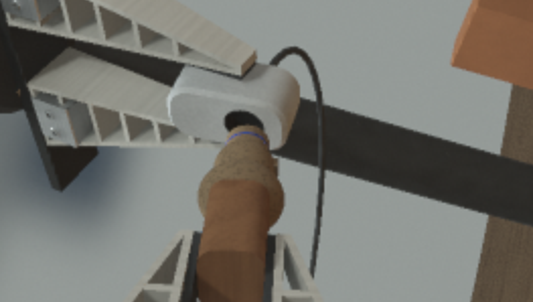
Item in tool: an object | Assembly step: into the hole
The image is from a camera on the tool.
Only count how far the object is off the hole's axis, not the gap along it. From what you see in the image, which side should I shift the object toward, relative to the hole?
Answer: The left
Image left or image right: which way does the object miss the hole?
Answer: Image right
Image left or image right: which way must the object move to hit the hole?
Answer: Image left
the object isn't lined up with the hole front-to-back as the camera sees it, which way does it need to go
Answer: back, away from the camera
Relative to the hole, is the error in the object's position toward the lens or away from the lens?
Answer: Toward the lens
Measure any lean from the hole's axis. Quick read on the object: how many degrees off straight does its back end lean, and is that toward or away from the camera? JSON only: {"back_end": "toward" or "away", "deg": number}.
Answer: {"back_end": "toward", "deg": 15}
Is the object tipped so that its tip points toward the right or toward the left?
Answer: Its tip points toward the left.
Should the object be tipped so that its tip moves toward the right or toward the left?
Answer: Its tip should move toward the right.
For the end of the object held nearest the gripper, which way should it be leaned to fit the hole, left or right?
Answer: left
